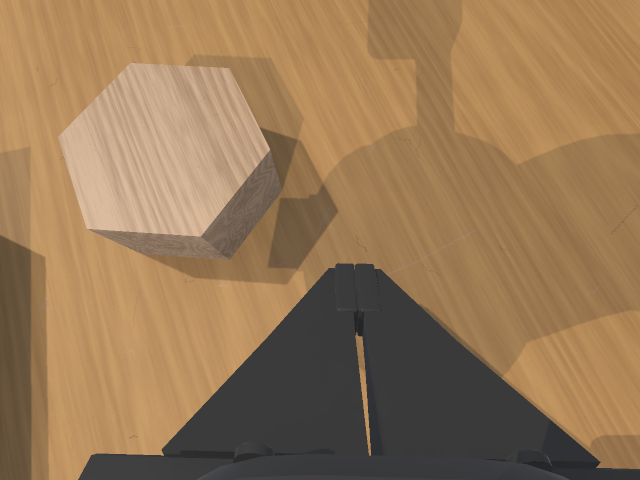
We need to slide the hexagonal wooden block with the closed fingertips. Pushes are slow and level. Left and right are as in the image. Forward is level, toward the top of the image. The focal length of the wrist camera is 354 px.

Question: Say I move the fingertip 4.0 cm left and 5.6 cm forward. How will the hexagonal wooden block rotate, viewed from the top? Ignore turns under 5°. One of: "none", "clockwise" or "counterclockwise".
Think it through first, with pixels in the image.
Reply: The push goes from (353, 275) to (235, 117).
In the image, it goes mostly up.
The center of mass is at (182, 166). Projected to the push's height, it's at (170, 152).
The push's line passes right of the center of mass.
Pushing up, right of the center of mass, turns it counterclockwise.
Answer: counterclockwise

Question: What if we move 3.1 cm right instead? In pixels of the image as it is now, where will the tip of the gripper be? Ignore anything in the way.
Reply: (455, 275)

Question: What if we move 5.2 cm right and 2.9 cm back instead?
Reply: (543, 376)
